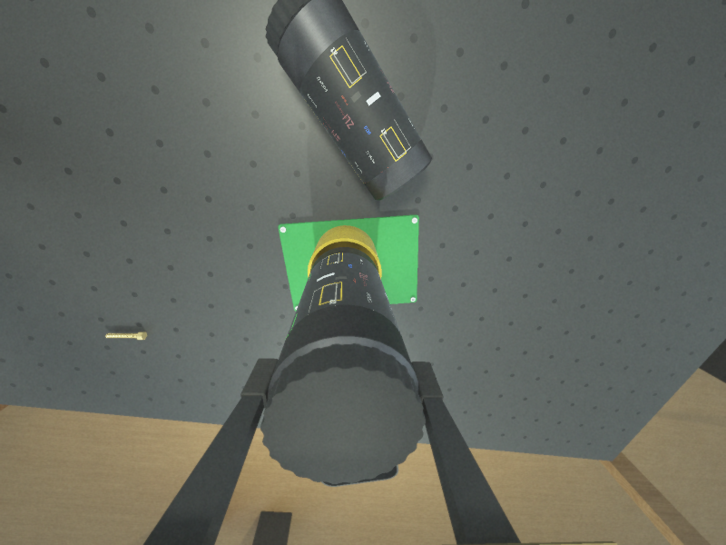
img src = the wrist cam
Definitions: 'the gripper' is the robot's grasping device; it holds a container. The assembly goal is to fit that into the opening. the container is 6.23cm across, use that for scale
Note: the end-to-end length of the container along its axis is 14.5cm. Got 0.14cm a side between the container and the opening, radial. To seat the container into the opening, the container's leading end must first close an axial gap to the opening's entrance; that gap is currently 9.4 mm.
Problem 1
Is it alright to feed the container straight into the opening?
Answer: Yes. It's lined up and straight, so push it straight in.
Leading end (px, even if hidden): (344, 279)
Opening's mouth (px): (344, 274)
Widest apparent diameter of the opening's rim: 69 px
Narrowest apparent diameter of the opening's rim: 63 px
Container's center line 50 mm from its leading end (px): (344, 305)
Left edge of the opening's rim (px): (310, 272)
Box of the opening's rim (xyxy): [310, 241, 378, 304]
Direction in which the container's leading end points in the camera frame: [-0.07, -0.35, 0.93]
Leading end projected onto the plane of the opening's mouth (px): (344, 275)
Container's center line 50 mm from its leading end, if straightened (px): (343, 307)
